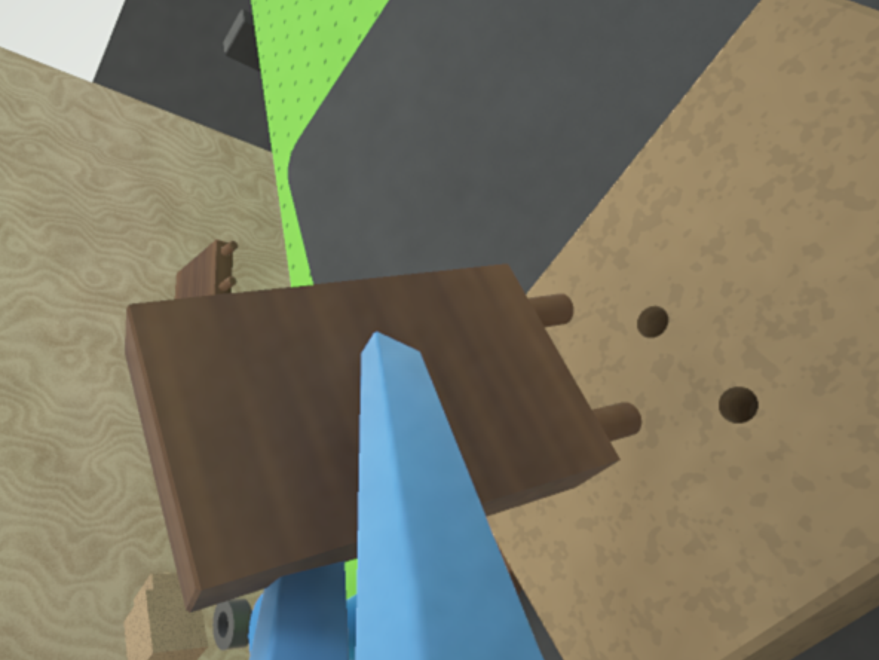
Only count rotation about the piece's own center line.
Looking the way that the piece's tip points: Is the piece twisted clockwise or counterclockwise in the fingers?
clockwise

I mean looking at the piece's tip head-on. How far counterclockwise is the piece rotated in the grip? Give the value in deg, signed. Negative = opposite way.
+18

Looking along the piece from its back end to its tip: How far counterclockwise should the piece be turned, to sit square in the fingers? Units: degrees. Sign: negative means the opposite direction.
+18

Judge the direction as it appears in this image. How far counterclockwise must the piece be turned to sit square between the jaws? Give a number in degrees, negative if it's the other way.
+18
